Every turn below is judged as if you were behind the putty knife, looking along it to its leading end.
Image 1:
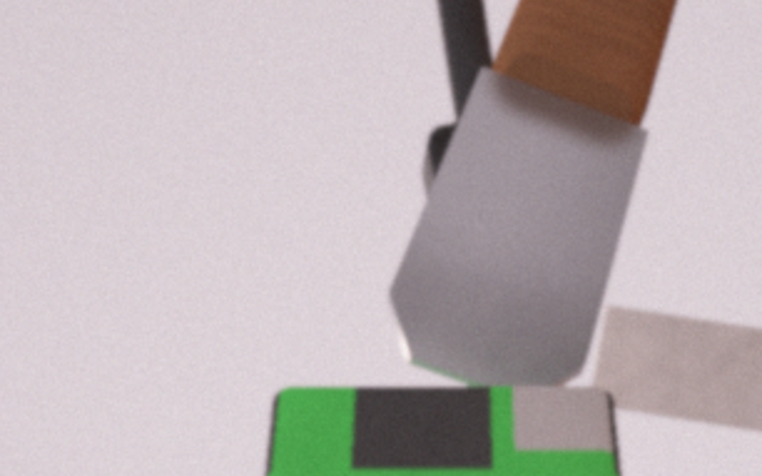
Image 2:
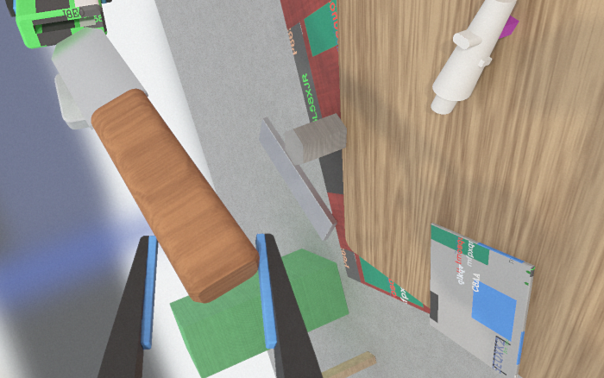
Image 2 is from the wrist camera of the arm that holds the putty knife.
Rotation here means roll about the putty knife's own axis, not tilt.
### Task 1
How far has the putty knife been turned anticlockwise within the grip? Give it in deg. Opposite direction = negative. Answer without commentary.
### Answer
12.6
